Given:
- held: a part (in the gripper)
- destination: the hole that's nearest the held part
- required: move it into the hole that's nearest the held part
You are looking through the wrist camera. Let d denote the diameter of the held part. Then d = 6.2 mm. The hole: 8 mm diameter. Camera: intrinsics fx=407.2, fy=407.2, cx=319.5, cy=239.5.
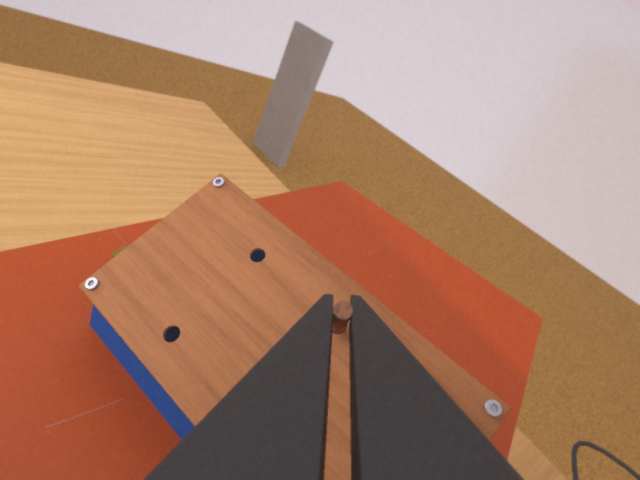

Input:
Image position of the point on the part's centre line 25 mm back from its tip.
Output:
(340, 319)
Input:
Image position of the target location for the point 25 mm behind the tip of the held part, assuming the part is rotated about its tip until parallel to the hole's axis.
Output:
(337, 307)
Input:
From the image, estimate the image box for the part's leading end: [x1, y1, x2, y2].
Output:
[331, 319, 345, 333]
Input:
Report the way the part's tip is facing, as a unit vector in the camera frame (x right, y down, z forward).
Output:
[0.01, 0.31, 0.95]
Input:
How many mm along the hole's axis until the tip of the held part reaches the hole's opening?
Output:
2.6 mm
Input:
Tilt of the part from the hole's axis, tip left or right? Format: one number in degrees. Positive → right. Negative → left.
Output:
-2
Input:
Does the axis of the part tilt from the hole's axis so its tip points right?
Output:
no
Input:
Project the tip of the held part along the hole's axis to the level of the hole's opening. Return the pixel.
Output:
(338, 328)
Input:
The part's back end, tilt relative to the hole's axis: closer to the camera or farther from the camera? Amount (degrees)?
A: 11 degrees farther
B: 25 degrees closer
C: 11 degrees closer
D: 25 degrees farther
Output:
C
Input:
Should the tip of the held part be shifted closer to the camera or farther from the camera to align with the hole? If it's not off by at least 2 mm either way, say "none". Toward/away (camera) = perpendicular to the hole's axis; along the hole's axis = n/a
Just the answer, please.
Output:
none
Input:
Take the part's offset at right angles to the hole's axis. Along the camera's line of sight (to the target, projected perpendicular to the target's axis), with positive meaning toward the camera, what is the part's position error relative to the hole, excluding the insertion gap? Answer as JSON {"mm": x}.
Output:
{"mm": 1.2}
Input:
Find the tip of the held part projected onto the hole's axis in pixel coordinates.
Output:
(337, 323)
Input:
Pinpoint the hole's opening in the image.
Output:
(338, 325)
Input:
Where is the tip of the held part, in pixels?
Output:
(338, 326)
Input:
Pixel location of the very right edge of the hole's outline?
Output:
(346, 325)
